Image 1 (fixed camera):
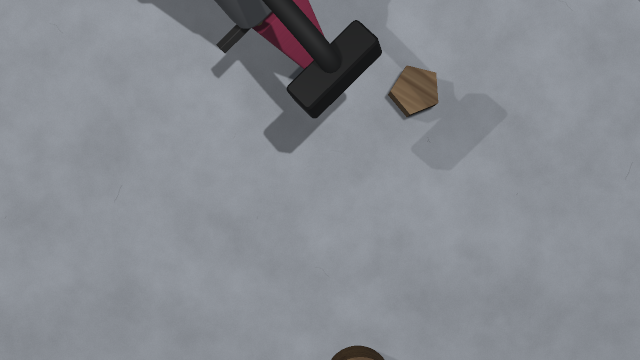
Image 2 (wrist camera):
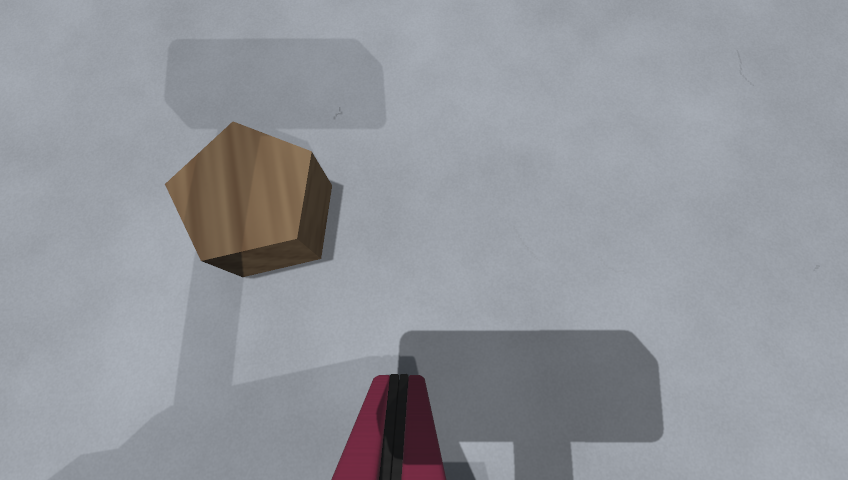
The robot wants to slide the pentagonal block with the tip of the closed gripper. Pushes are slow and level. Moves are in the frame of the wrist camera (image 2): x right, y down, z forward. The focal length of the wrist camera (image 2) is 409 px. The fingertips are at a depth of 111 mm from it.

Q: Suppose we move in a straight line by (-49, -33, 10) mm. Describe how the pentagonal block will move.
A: It slides, and turns clockwise by about 20° (seen from above).
